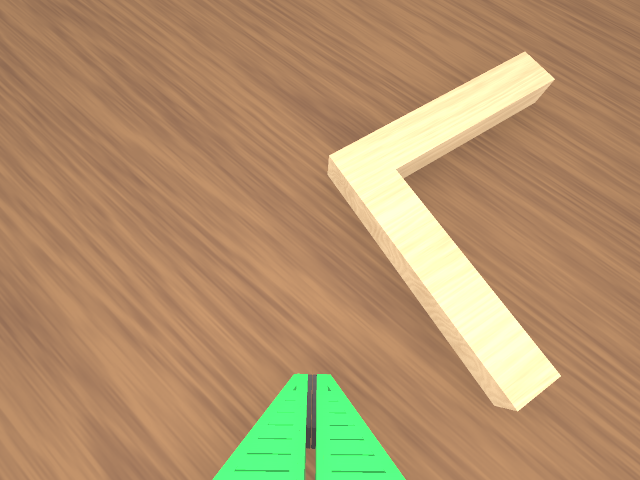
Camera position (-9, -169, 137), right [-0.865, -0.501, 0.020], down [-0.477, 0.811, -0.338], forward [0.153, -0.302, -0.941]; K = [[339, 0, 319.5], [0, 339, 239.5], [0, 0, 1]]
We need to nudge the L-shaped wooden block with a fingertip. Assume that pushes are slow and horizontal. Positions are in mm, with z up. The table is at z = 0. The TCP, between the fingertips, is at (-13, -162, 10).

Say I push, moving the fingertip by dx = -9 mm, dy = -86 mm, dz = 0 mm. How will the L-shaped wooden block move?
It slides along with almost no turn.

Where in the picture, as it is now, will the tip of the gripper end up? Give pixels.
(434, 202)

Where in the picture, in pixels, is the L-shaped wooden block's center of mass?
(442, 190)
